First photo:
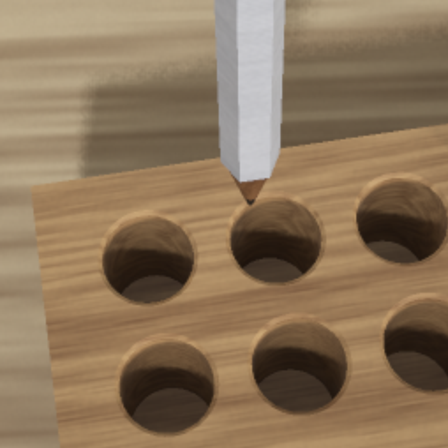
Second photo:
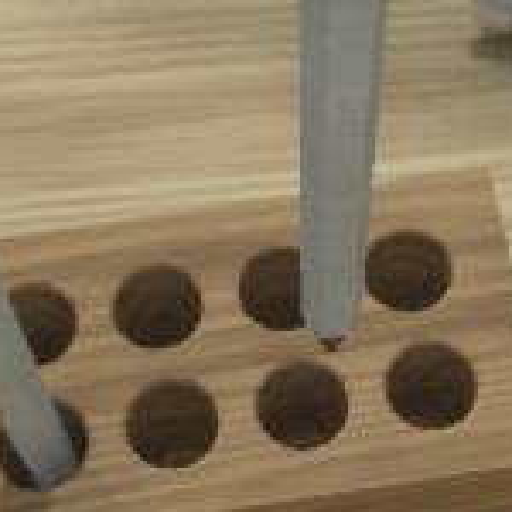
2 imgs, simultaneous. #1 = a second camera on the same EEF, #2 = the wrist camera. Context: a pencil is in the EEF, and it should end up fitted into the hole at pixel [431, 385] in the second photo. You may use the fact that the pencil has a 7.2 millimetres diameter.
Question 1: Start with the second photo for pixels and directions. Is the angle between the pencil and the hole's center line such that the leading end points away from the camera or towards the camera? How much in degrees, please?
4° away
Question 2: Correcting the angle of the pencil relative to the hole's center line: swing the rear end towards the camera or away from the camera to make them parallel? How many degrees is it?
4° away
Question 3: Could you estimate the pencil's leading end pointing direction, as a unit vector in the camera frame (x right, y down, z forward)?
[0.01, 0.40, 0.92]
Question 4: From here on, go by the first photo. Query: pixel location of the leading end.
(250, 203)
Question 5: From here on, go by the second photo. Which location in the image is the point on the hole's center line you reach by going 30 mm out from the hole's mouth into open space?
(446, 286)
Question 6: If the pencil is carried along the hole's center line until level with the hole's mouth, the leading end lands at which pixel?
(330, 398)
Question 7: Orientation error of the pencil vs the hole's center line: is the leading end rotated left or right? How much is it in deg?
1° left
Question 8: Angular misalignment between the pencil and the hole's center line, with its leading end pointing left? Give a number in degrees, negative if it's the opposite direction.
+1
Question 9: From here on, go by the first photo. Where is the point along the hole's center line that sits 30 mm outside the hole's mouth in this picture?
(136, 172)
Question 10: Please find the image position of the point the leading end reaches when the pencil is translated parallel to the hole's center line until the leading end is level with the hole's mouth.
(248, 244)
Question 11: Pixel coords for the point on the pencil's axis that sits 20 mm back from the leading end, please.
(250, 129)
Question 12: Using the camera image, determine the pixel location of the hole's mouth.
(147, 257)
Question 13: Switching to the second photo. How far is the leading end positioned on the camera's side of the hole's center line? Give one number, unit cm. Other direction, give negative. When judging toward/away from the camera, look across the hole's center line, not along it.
+0.30
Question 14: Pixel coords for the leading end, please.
(330, 351)
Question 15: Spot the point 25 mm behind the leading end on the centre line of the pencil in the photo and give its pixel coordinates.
(333, 272)
